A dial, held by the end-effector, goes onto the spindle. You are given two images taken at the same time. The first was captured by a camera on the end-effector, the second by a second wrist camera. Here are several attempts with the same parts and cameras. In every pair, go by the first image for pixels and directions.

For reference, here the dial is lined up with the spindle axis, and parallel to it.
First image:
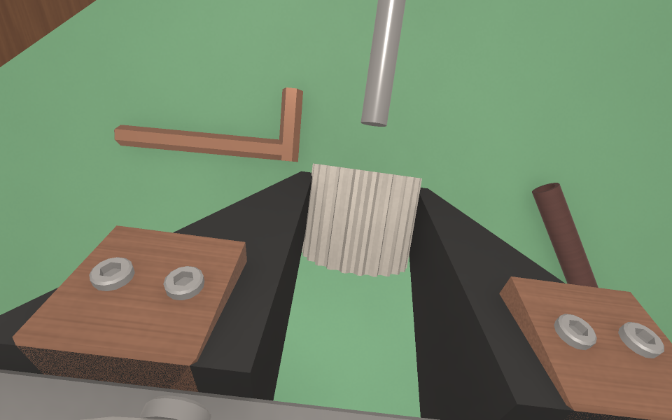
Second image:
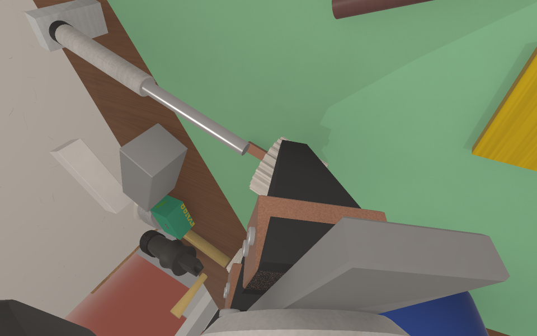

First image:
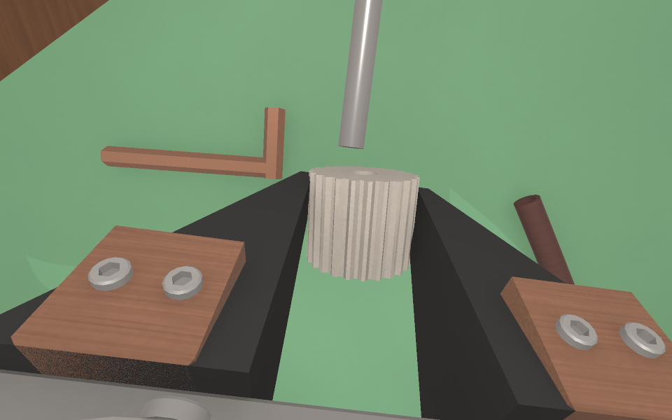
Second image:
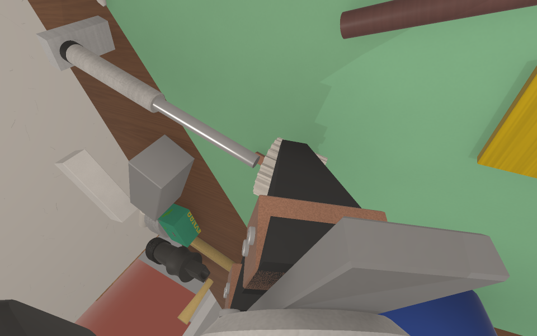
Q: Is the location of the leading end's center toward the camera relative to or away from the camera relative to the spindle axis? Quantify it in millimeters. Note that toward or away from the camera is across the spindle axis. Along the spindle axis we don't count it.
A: Toward, 1.4 mm
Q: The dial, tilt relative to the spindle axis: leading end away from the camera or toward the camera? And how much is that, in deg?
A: Toward, 5.5°
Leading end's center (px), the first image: (363,172)
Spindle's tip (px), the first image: (350,147)
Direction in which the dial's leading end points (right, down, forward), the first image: [0.05, -0.97, -0.25]

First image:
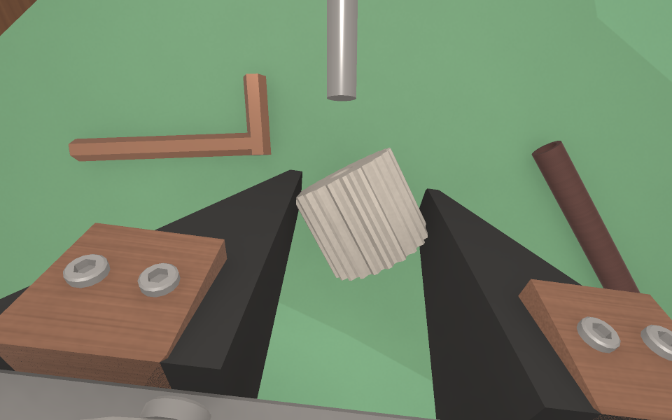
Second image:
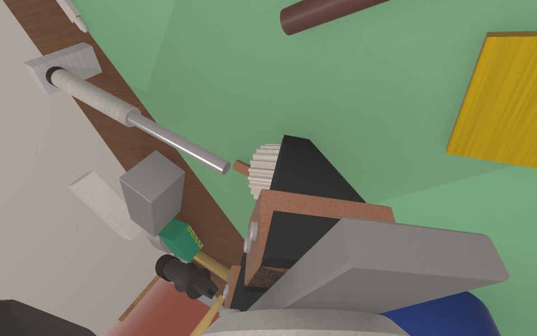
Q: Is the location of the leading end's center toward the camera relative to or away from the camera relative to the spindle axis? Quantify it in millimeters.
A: Away, 7.9 mm
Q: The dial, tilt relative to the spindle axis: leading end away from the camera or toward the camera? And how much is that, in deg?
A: Toward, 3.0°
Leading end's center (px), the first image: (340,172)
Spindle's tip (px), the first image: (341,98)
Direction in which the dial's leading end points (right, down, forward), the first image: [-0.46, -0.87, -0.18]

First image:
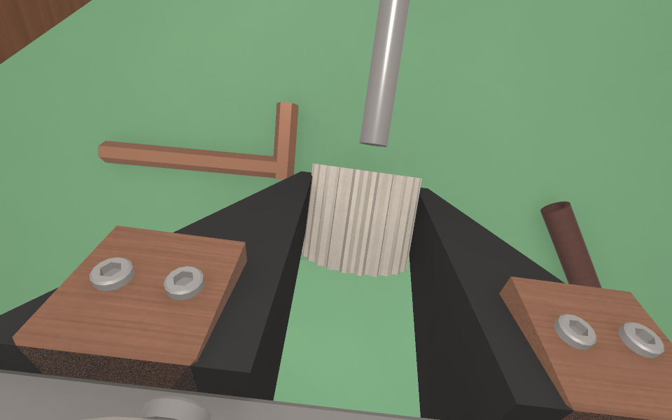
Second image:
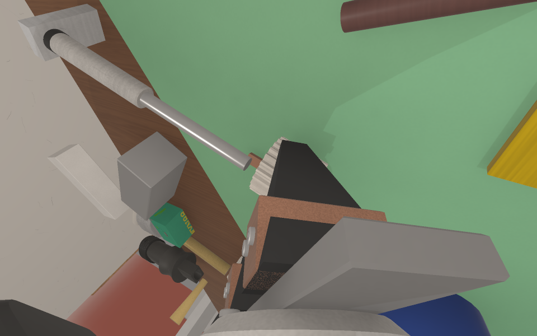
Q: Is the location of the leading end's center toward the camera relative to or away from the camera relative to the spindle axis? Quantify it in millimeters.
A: Away, 6.2 mm
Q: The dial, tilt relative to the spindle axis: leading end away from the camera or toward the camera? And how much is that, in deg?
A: 0.0°
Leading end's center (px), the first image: (366,170)
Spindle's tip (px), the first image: (373,144)
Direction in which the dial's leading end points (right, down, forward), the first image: [0.14, -0.98, -0.14]
